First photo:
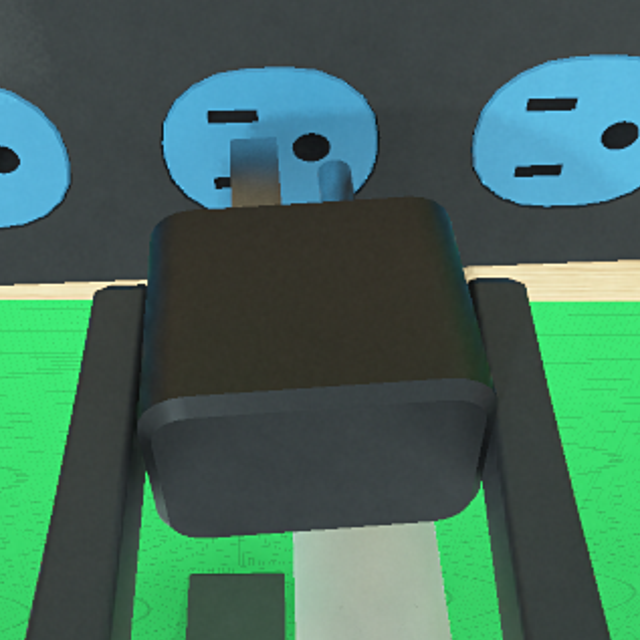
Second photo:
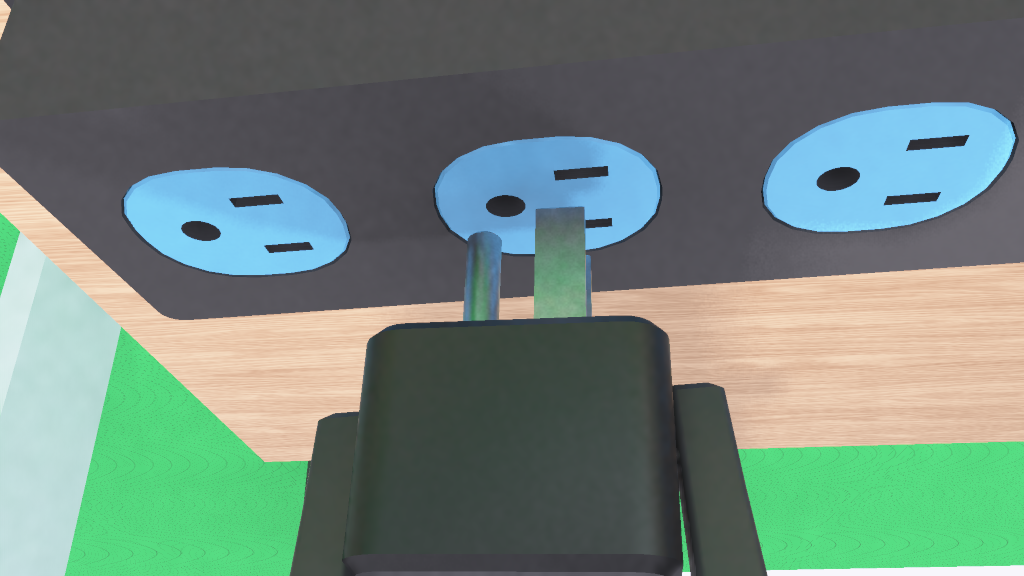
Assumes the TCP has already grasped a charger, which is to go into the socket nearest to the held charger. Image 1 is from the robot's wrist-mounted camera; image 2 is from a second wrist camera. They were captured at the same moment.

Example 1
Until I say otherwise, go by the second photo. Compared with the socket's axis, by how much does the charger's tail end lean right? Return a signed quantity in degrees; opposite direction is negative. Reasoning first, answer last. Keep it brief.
Tip at (527, 236)
30 mm back along its center line: (522, 448)
If it were straight, that would be at (530, 448)
The difference has a component of 8.1 px left
At about 8.29 px/mm, that's 8.1 / 8.29 = 1.0 mm
Its tail end leans asin(1.0 / 30) = 2° that way, so its tip points right
=> -2

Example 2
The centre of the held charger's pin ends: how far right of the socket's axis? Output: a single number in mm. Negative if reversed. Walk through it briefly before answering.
Tip at (527, 236), socket at (547, 202)
Gap along the axis ≈ 5.1 mm
Pushed straight in, it lands at (526, 204)
Its miss has a component of 20.9 px left
Scale that way ≈ 7.18 px/mm
Offset = 20.9 / 7.18 = 2.9 mm
=> -2.9

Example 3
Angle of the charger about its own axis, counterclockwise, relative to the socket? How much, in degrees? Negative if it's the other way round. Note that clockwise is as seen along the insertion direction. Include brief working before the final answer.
Across its tip, its midline runs from (468, 238) to (587, 233)
Matched to the socket, that would run from (468, 238) to (587, 233)
So it's rolled about 0°
=> 0
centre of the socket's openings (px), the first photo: (270, 149)
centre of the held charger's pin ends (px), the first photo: (292, 172)
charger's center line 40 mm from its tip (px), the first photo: (315, 419)
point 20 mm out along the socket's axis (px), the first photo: (272, 251)
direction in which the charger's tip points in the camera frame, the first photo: [-0.07, -0.66, 0.74]
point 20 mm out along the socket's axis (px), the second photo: (551, 333)
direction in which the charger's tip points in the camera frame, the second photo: [0.03, -0.88, 0.47]
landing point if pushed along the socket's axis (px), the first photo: (291, 148)
